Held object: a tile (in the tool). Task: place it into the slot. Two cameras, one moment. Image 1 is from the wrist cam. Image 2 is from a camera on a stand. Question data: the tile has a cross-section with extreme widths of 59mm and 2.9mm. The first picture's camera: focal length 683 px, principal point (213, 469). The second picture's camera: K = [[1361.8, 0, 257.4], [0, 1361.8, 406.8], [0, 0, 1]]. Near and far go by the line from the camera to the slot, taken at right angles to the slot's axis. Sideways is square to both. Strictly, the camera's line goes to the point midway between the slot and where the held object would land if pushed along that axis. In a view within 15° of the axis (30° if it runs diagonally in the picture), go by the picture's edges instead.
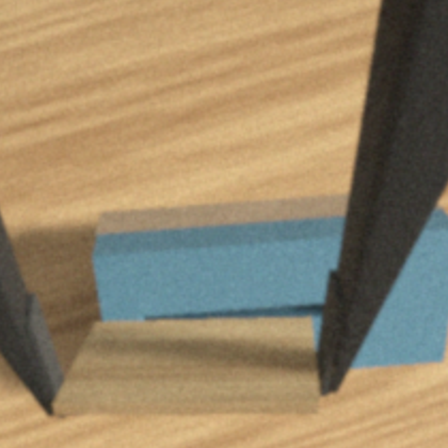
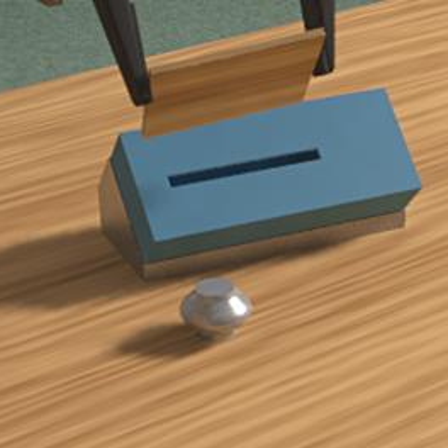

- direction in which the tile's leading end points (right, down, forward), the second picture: [-0.14, 0.27, 0.95]
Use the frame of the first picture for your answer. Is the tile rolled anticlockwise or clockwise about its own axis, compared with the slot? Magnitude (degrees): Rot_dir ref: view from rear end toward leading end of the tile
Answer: 0°
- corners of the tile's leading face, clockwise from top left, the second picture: (140, 132), (299, 94), (302, 102), (143, 140)
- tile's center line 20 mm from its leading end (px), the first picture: (195, 357)
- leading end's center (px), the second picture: (222, 117)
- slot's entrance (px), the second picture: (245, 167)
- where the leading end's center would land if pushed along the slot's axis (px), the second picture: (206, 150)
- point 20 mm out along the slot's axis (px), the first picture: (246, 344)
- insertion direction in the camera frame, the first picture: [-0.07, -0.58, 0.81]
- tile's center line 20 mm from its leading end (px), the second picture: (229, 89)
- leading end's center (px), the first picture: (202, 324)
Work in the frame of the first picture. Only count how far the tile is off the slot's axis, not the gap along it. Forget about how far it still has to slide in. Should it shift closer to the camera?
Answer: No
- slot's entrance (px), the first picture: (240, 316)
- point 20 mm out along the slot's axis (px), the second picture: (259, 141)
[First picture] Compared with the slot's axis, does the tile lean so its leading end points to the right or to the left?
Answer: right
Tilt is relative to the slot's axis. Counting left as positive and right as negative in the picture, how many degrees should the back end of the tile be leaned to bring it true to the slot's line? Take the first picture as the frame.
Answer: -8°
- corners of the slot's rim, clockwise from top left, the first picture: (142, 318), (336, 302), (336, 315), (143, 330)
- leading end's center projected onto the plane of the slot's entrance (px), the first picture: (198, 290)
